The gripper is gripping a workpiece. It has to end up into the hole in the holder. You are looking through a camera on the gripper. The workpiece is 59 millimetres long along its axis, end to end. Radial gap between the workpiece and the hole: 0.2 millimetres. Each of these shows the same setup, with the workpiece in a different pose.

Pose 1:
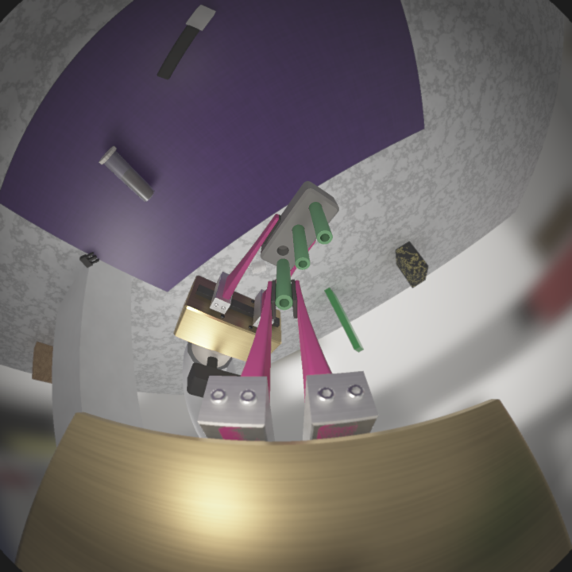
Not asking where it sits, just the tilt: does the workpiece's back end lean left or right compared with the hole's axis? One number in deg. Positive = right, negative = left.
0.3
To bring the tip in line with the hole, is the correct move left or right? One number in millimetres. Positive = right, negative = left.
0.1
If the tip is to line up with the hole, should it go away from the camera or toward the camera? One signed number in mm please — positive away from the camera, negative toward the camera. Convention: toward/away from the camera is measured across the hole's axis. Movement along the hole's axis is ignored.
1.7
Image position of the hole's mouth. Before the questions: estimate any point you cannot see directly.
(282, 250)
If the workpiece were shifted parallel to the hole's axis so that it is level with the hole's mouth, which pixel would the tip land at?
(282, 249)

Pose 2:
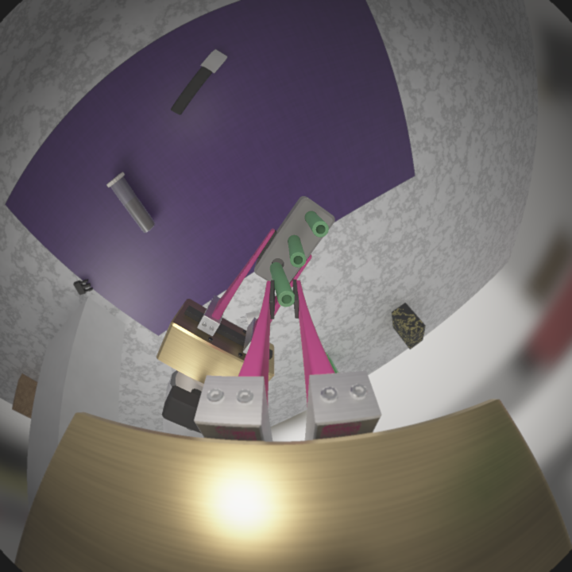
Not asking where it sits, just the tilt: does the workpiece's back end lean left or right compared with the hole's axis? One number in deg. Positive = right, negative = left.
6.8
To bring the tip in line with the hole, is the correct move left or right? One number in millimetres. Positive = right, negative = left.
1.4
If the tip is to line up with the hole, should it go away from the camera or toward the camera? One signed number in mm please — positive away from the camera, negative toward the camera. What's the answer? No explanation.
0.6
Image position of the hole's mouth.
(277, 264)
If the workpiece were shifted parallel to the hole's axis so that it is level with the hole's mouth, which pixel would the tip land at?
(276, 263)

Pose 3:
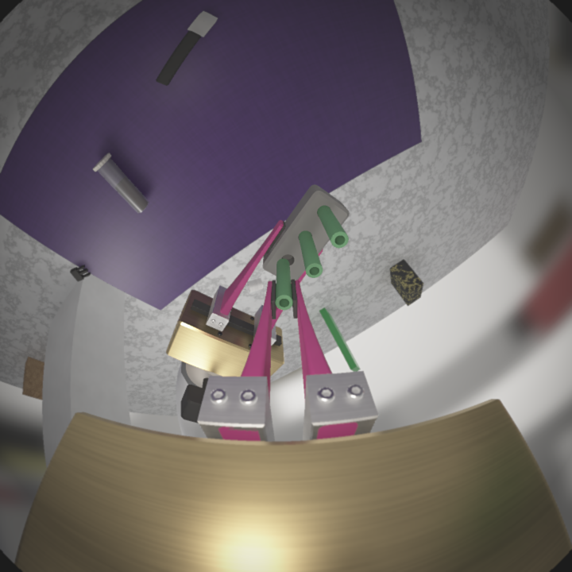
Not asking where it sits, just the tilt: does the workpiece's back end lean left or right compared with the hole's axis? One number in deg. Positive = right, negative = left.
-0.6
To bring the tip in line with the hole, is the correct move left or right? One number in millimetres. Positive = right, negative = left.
4.1
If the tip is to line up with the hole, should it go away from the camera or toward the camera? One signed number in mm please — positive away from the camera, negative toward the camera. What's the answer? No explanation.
-2.2
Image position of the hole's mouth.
(287, 260)
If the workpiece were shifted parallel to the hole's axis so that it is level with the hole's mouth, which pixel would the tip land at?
(282, 263)

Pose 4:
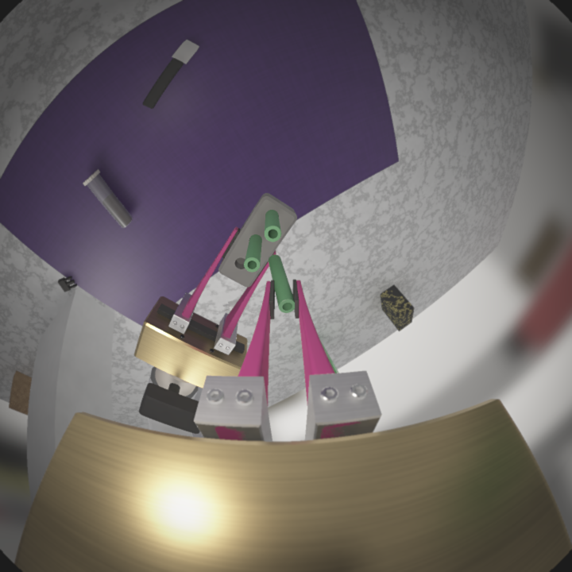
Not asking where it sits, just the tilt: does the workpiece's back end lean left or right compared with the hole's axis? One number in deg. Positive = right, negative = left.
6.2
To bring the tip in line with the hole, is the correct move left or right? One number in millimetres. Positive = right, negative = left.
-27.2
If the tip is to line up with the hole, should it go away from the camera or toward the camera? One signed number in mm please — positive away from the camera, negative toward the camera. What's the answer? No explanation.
11.2
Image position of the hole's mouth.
(241, 263)
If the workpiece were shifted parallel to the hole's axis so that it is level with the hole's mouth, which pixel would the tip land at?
(274, 254)

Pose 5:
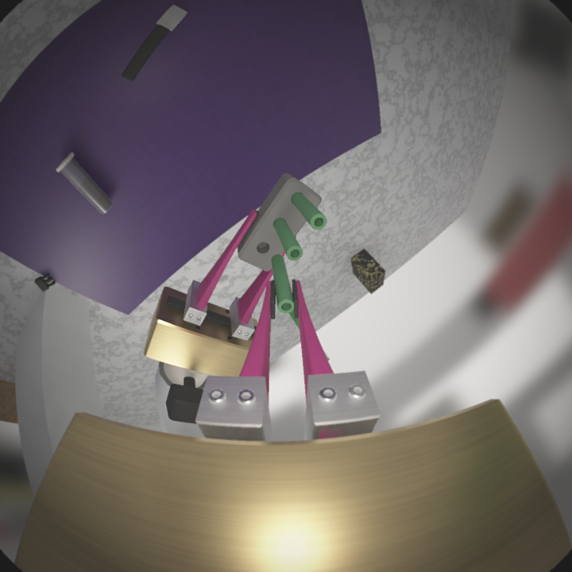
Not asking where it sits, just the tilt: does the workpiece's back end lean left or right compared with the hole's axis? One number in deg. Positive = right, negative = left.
-4.6
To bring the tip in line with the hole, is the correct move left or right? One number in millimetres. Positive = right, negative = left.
-7.9
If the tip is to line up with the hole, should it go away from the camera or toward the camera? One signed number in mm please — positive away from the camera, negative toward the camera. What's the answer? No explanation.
-8.3
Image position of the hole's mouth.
(263, 247)
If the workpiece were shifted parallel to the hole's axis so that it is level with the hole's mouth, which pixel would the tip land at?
(275, 253)

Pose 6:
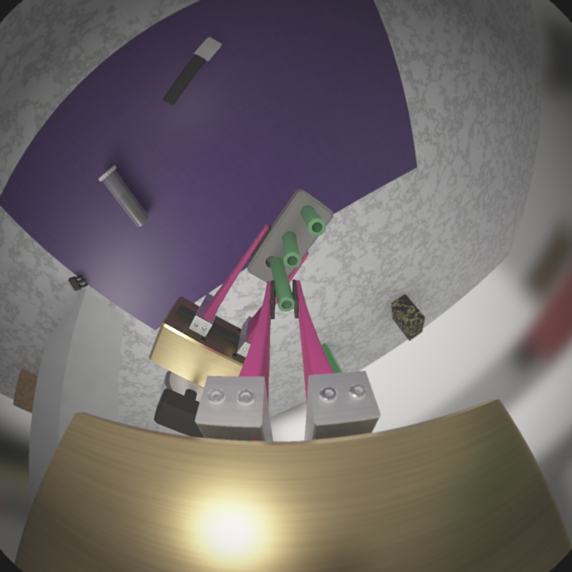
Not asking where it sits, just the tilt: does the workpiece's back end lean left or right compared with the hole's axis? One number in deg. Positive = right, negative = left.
6.8
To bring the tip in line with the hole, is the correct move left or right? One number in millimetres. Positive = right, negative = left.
-3.4
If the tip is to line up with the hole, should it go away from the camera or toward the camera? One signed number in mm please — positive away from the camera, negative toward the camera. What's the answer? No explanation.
0.4
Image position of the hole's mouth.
(272, 262)
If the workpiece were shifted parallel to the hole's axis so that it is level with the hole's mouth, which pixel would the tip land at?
(276, 261)

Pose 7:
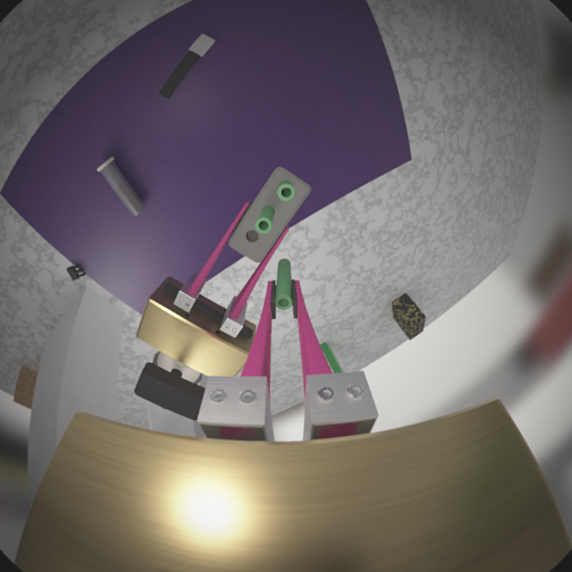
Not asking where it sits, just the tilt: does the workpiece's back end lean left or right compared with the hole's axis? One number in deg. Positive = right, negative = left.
-0.8
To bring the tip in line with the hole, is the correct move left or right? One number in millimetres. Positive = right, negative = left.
-29.6
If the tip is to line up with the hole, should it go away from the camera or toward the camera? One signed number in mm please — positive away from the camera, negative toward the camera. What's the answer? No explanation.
-14.9
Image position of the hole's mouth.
(252, 236)
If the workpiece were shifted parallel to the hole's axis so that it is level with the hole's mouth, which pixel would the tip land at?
(284, 258)
